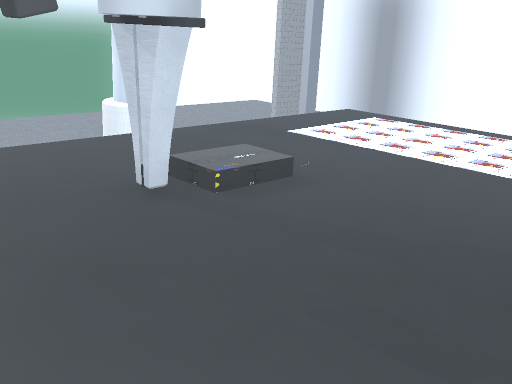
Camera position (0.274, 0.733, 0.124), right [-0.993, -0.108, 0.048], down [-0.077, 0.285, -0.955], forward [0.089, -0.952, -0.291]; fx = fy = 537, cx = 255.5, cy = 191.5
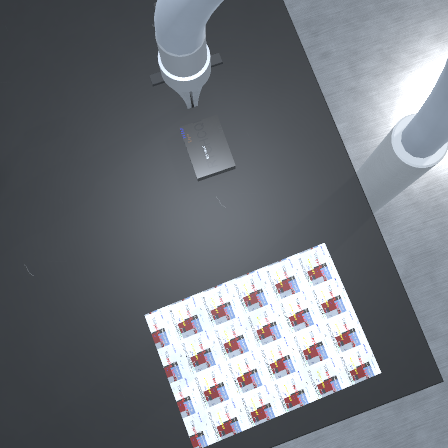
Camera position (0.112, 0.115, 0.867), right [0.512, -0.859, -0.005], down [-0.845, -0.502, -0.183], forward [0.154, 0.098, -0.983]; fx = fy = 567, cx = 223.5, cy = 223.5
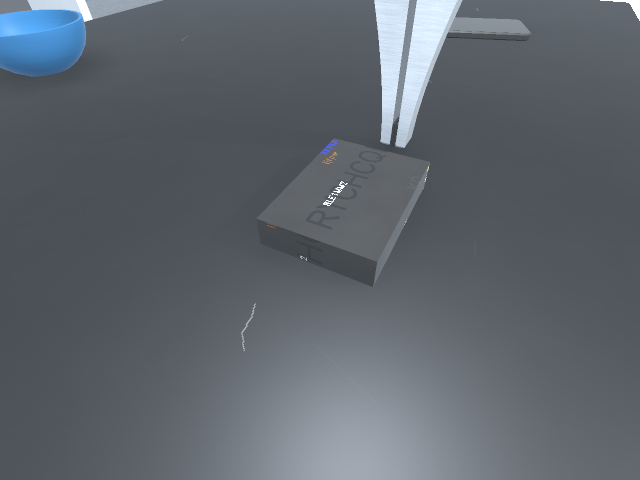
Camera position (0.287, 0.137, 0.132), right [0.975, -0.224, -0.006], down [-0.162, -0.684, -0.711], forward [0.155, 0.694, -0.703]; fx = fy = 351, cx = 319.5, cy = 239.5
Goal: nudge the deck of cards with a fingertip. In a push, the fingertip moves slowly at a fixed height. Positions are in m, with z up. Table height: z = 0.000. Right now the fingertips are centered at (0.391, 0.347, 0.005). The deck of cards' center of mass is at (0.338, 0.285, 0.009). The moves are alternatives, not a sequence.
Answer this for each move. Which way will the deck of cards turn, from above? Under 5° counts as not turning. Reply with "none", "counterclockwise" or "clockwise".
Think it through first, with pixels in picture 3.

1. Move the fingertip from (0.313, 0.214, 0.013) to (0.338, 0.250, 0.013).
Center of mass: (350, 200)
Path: (340, 309) to (371, 238)
Looking along the push, its line passes 0.020 m right of the center of mass.
Pushing on the right turns it counterclockwise.
Answer: counterclockwise

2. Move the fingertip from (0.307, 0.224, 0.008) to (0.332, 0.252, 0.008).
Center of mass: (350, 200)
Path: (320, 299) to (358, 245)
Looking along the push, its line passes 0.018 m right of the center of mass.
Pushing on the right turns it counterclockwise.
Answer: counterclockwise

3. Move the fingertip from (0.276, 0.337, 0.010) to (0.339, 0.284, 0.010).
Center of mass: (350, 200)
Path: (232, 163) to (352, 199)
The line of the push goes through the center of mass.
That leaves almost no lever to turn it.
Answer: none

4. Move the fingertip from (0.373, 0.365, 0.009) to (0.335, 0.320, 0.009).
Center of mass: (350, 200)
Path: (364, 127) to (329, 168)
Looking along the push, its line passes 0.025 m right of the center of mass.
Pushing on the right turns it counterclockwise.
Answer: counterclockwise

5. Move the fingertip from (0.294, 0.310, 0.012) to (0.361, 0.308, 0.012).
Center of mass: (350, 200)
Path: (265, 182) to (376, 169)
Looking along the push, its line passes 0.023 m left of the center of mass.
Pushing on the left turns it clockwise.
Answer: clockwise

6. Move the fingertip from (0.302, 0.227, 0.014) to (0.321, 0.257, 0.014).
Center of mass: (350, 200)
Path: (307, 288) to (334, 232)
Looking along the push, its line passes 0.001 m right of the center of mass.
That leaves almost no lever to turn it.
Answer: none
